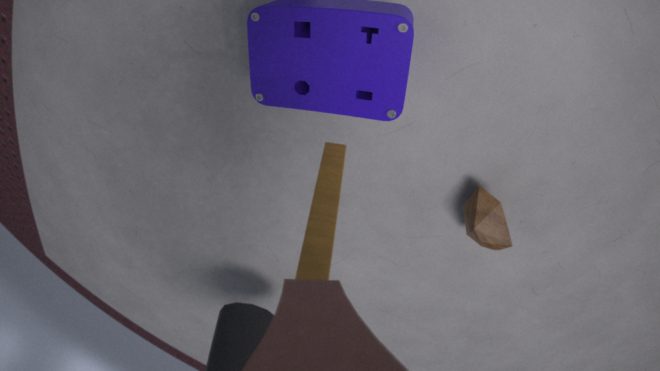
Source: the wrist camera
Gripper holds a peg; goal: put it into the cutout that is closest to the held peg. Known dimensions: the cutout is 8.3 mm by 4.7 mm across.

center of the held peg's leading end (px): [335, 148]
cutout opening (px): [364, 95]
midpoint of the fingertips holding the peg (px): [309, 308]
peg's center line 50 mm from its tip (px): [316, 257]
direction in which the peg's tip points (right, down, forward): [0.11, -0.63, 0.77]
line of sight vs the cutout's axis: 23 deg
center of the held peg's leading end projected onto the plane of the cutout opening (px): [358, 91]
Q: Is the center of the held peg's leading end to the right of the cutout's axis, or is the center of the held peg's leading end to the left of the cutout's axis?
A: left
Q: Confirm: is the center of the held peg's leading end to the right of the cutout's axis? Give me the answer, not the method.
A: no
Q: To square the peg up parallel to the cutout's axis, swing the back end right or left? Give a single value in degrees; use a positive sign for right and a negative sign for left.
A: -7
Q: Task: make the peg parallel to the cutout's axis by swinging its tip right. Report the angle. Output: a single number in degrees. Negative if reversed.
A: 7
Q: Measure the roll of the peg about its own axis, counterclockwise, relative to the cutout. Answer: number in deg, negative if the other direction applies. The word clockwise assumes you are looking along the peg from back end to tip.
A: -4
